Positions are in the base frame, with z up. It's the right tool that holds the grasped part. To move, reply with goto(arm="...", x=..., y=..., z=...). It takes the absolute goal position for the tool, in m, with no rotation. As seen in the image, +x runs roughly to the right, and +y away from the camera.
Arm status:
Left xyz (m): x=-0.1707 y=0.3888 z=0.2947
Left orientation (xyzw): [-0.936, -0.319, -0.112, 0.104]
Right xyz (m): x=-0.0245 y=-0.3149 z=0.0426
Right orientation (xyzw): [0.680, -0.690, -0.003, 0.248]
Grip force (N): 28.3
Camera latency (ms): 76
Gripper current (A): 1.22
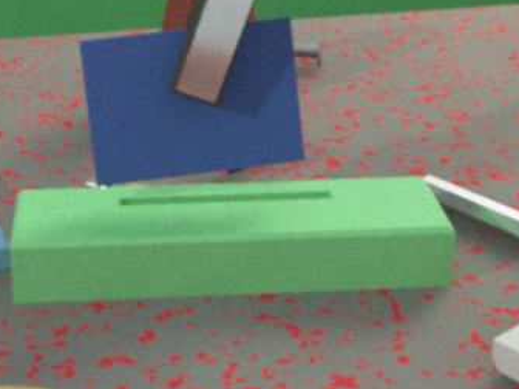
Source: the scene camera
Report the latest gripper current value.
1.22 A
